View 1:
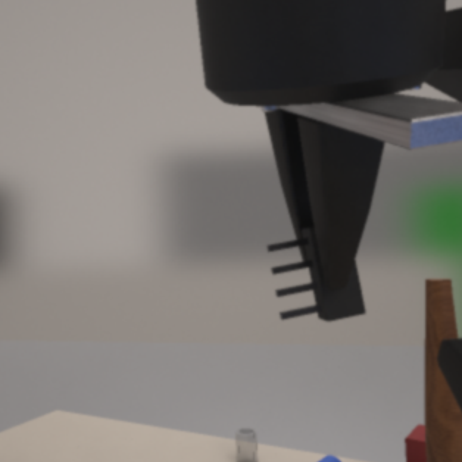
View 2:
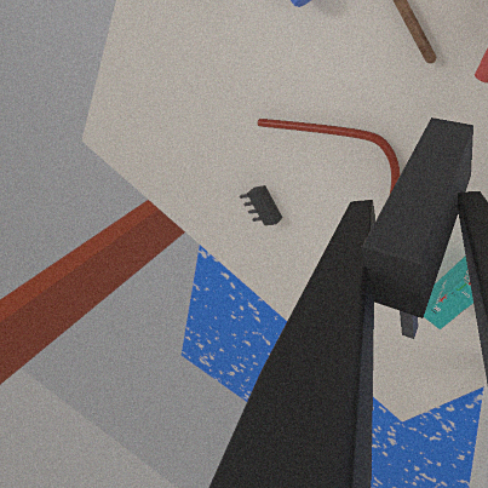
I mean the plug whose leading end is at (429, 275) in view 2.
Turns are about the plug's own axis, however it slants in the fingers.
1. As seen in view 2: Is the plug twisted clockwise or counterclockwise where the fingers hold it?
clockwise

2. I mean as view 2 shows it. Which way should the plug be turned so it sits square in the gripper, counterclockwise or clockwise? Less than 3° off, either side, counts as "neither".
counterclockwise

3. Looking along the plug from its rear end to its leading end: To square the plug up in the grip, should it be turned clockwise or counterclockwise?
counterclockwise

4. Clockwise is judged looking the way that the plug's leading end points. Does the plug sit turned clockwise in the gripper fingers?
yes
